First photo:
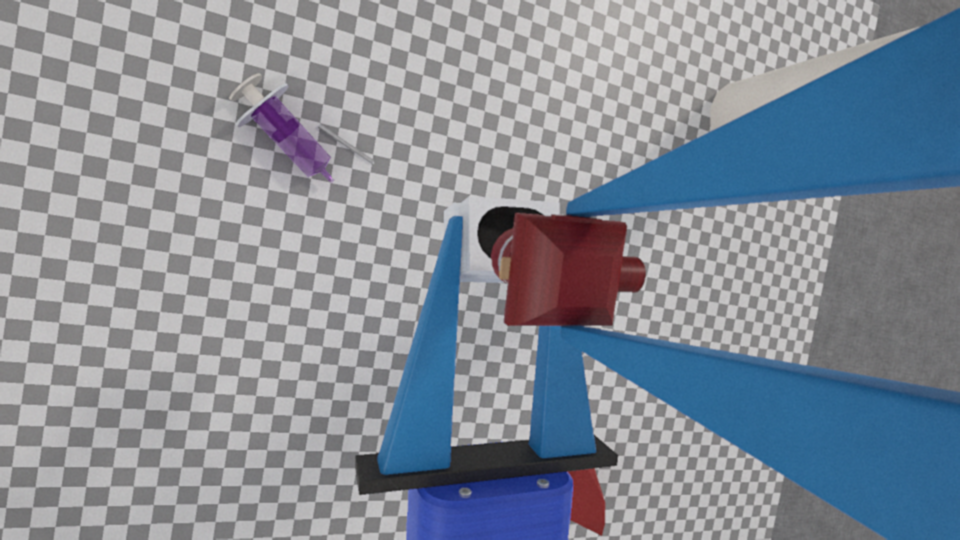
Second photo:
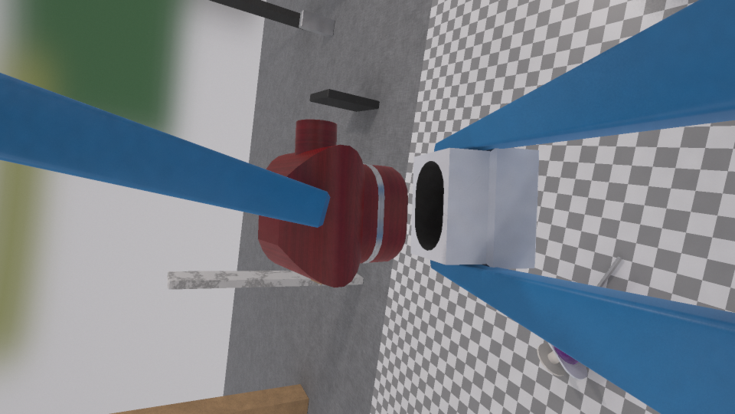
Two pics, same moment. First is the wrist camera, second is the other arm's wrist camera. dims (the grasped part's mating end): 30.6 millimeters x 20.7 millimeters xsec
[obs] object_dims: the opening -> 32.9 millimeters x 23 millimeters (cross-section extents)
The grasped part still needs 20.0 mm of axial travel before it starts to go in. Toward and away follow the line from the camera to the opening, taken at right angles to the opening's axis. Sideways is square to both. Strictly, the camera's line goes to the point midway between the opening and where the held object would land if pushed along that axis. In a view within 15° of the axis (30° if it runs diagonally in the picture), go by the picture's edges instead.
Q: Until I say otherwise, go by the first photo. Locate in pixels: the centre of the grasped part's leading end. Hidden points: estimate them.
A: (530, 256)
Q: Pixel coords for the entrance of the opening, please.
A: (516, 235)
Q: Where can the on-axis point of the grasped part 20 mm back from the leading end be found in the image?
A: (554, 267)
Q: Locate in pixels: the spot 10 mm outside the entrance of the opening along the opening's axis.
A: (526, 230)
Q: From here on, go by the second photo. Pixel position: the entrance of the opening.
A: (428, 205)
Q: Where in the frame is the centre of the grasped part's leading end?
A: (387, 213)
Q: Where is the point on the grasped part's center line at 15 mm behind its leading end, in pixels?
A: (348, 213)
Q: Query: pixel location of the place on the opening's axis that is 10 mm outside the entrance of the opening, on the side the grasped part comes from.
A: (403, 204)
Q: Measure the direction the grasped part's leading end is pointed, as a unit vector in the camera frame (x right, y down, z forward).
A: [0.82, 0.02, 0.57]
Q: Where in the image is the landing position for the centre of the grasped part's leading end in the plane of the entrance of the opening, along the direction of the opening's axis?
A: (442, 215)
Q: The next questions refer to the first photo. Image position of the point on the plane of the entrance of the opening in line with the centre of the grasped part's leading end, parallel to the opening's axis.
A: (509, 263)
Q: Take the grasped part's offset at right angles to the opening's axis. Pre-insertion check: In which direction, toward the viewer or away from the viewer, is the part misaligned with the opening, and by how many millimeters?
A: Toward the viewer, 7.1 mm
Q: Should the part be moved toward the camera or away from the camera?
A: away from the camera
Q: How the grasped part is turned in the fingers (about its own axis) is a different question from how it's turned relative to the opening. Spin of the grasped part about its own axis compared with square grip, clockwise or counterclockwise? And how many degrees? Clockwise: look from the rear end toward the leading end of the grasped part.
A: 0 degrees
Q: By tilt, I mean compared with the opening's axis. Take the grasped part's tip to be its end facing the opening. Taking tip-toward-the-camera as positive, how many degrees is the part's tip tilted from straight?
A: -7 degrees
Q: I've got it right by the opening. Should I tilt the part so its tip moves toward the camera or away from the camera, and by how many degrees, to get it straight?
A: Tip toward the camera, 7°
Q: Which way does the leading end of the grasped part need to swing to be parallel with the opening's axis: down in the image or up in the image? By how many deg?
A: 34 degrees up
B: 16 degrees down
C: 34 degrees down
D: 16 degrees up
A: B
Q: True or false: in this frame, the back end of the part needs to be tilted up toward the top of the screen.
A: True
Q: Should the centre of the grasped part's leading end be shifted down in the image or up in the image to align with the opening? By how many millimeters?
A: 9.4 mm up
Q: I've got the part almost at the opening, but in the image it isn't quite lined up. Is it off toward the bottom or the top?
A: bottom
